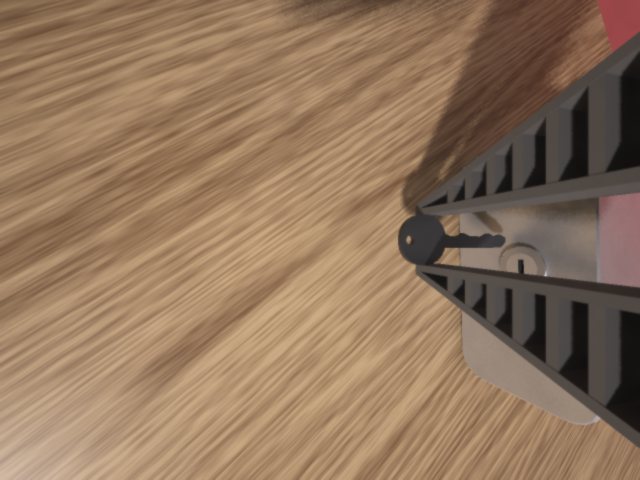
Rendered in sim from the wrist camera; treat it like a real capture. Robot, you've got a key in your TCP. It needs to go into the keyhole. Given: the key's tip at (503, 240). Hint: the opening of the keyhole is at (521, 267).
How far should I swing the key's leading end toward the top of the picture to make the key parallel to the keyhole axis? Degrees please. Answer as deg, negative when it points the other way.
2

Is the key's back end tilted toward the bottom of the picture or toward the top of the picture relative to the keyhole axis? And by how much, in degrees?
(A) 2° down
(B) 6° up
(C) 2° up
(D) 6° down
C

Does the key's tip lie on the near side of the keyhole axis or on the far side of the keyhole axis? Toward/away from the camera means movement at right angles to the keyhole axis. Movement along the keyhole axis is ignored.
far side

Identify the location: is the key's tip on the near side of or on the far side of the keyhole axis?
far side

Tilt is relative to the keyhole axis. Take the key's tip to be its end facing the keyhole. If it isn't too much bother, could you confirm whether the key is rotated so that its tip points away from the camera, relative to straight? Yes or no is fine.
No

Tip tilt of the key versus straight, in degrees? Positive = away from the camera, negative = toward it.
-8°
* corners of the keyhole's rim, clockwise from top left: (518, 259), (523, 259), (524, 276), (518, 276)
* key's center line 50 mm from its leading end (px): (410, 240)
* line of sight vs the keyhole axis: 31°
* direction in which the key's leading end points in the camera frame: [0.97, 0.00, 0.25]
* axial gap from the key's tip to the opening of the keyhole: 2.4 mm
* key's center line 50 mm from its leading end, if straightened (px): (421, 243)
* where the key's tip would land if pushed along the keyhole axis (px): (507, 239)
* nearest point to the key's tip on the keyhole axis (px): (517, 268)
